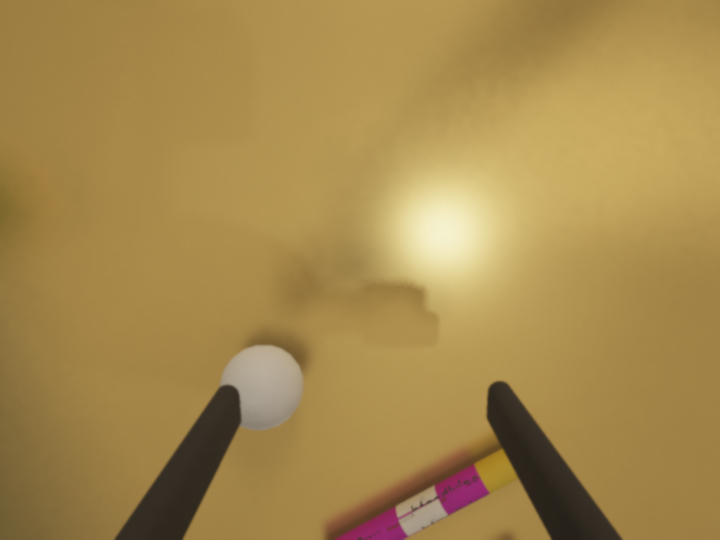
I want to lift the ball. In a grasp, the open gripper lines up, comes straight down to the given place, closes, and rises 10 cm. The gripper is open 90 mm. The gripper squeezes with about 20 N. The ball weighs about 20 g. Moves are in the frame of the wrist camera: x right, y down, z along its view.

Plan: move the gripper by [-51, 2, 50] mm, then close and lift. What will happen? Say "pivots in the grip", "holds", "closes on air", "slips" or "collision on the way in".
holds
